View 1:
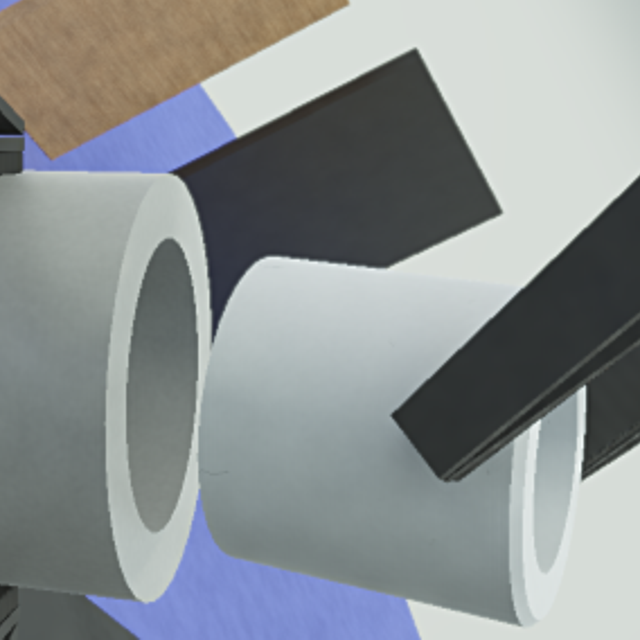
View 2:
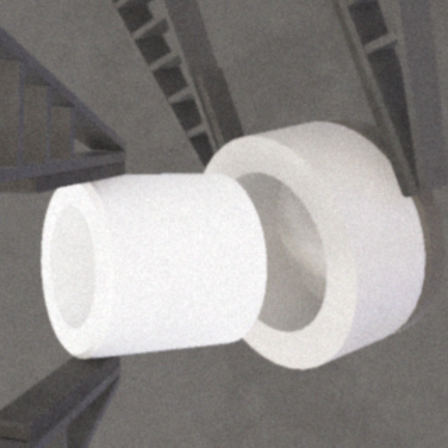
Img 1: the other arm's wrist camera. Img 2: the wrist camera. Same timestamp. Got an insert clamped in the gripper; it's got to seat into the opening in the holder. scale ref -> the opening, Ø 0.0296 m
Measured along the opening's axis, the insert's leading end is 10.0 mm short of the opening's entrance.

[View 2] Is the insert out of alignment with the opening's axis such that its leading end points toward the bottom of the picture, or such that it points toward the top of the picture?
Down
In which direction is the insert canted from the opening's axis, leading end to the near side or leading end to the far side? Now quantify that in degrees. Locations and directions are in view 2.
Near side, 3°
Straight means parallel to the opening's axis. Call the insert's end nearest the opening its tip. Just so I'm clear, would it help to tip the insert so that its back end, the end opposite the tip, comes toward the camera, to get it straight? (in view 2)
Yes
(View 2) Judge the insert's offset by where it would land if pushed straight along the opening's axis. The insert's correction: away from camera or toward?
Toward the camera.
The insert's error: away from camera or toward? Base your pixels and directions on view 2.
Away from the camera.
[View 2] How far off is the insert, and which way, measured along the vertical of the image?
2 mm toward the top
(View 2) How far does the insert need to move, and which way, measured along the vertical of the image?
2 mm toward the bottom
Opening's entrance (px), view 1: [165, 382]
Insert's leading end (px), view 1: [259, 405]
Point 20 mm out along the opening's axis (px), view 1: [364, 397]
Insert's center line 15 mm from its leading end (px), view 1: [410, 431]
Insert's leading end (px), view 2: [218, 256]
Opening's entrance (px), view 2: [267, 252]
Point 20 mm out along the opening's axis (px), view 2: [179, 280]
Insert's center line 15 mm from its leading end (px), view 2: [143, 261]
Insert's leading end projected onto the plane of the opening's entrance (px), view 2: [261, 243]
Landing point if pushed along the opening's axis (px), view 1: [161, 397]
